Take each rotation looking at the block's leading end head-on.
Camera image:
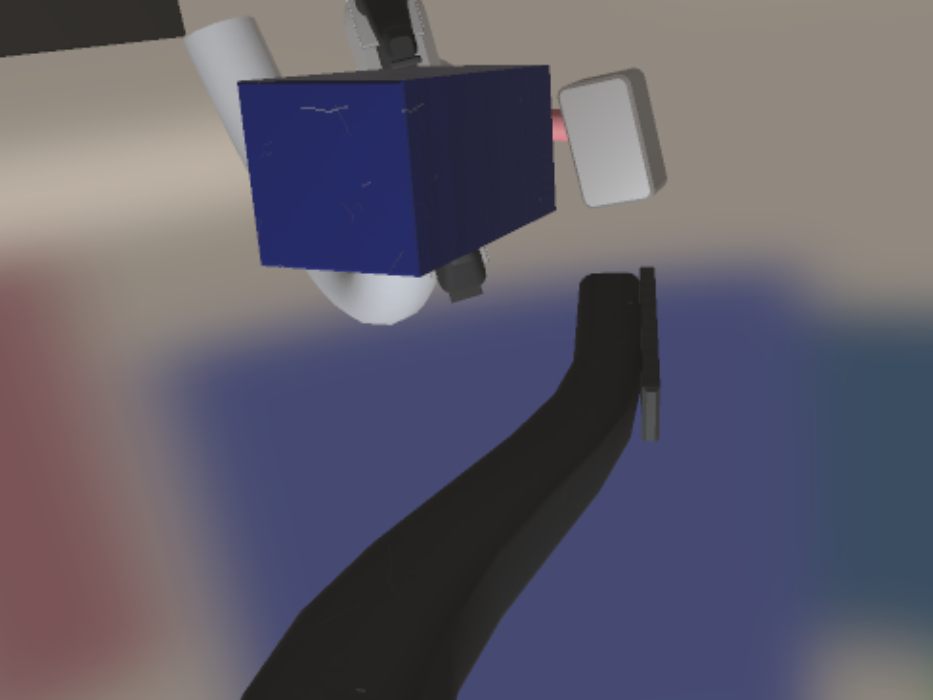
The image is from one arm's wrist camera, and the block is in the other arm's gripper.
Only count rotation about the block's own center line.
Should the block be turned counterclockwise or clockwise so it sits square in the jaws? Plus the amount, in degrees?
11° counterclockwise
